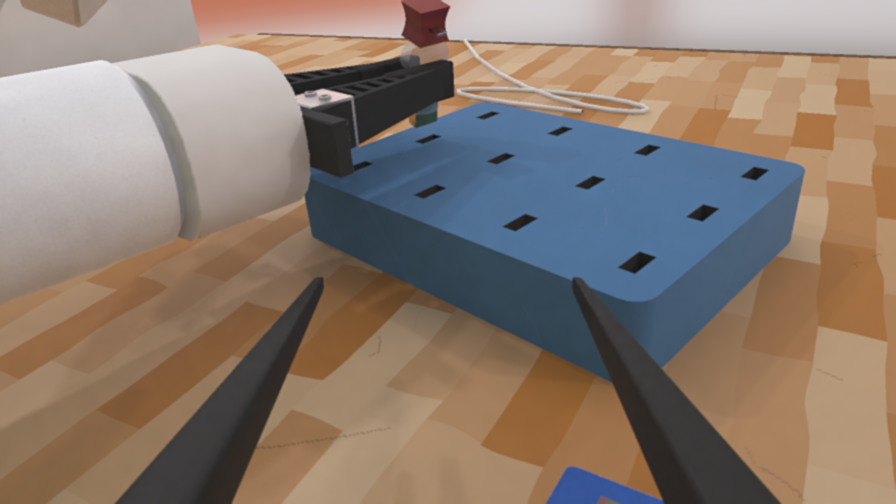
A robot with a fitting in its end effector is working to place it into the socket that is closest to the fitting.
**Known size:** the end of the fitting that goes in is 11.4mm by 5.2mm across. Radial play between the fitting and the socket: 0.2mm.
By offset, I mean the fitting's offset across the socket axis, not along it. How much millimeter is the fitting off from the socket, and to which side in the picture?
2 mm to the left

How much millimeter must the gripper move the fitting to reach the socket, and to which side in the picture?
2 mm to the right

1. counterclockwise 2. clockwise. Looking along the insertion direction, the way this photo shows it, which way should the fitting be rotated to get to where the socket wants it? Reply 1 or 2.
1

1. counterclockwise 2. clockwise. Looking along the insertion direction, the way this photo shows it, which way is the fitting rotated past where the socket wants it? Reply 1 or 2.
2

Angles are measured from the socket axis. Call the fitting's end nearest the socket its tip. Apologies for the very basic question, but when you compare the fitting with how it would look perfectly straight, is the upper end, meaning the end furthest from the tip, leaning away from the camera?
No

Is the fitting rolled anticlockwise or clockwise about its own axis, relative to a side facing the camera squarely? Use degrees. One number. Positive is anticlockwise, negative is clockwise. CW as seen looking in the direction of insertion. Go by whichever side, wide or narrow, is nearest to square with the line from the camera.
34.8

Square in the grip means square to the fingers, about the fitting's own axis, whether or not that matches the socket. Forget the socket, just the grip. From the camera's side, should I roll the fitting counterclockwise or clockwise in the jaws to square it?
counterclockwise

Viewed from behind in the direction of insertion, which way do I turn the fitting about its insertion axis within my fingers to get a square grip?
Anticlockwise

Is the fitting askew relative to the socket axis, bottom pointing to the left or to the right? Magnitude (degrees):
5.7° left

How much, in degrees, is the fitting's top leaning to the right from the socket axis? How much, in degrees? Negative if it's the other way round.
5.7

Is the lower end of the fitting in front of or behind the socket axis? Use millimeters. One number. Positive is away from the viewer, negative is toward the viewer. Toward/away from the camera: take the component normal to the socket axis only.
-2

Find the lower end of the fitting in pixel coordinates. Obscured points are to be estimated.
[423, 122]

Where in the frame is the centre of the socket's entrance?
[428, 139]

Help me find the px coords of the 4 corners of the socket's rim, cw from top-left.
[414, 141], [433, 134], [442, 136], [422, 144]

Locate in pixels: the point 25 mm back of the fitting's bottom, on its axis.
[424, 69]

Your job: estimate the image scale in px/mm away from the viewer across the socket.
0.7

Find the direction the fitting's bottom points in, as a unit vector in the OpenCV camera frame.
[-0.04, 0.74, 0.67]

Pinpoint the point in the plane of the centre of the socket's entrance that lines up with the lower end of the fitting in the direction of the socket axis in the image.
[424, 140]

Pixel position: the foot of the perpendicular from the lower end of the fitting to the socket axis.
[426, 120]
